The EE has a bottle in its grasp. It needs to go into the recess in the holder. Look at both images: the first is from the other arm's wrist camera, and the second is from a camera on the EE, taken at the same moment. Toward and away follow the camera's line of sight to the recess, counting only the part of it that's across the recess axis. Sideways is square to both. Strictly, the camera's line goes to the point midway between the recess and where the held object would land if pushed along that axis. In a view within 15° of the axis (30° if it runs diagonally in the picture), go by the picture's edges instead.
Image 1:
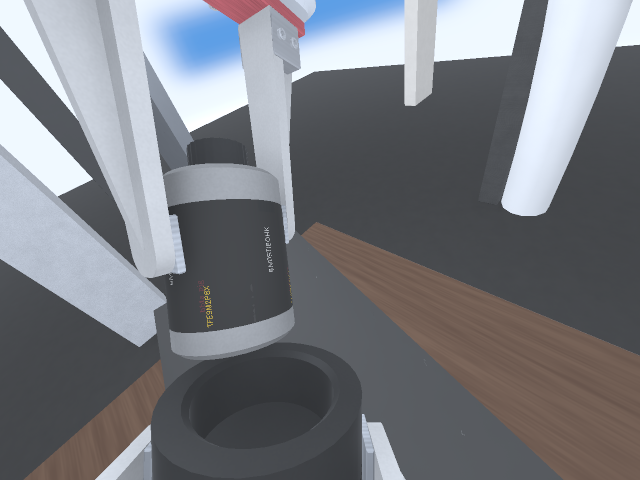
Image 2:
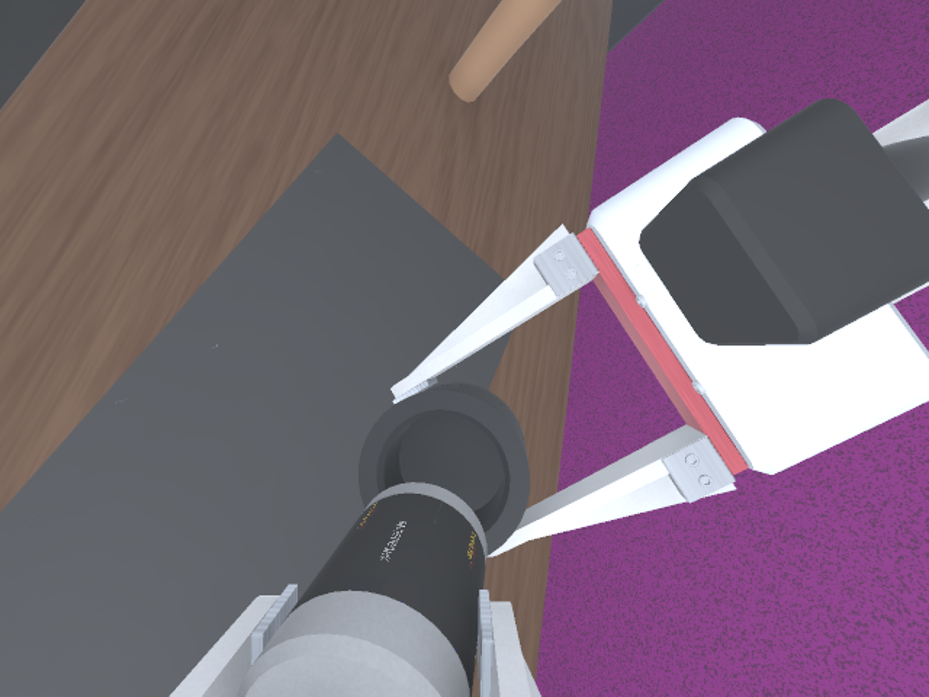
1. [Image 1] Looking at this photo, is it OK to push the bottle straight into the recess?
Not yet. Swing the bottle's rear end 5° right and 6° closer to the camera, pivoting on its leading end. Shift the bottle 8.8 mm right and 15.8 mm closer to the camera. Then guide it straight in.
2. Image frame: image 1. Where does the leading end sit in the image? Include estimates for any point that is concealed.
(238, 336)
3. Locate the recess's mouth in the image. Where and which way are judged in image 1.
(265, 385)
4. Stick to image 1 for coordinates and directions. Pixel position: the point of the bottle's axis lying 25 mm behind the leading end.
(230, 269)
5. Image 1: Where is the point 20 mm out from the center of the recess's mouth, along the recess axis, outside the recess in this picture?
(264, 324)
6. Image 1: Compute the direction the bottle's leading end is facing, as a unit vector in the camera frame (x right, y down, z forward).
[0.12, 0.99, -0.03]
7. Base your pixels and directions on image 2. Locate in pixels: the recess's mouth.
(441, 477)
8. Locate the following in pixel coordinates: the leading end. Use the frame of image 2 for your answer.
(422, 541)
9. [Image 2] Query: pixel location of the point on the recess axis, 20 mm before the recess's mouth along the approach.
(429, 499)
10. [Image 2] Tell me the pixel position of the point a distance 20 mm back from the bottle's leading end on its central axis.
(404, 587)
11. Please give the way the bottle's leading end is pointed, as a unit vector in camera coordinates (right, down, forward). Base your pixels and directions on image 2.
[0.13, -0.12, 0.98]
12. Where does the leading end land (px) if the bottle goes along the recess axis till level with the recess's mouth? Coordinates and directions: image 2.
(429, 526)
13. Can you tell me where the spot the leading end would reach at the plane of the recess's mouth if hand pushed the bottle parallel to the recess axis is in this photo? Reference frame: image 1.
(238, 364)
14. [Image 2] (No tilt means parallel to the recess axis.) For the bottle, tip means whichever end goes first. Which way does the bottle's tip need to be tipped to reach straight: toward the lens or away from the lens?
Away from the lens, by 7°.
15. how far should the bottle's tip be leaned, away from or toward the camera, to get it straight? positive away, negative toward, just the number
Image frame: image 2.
+7°
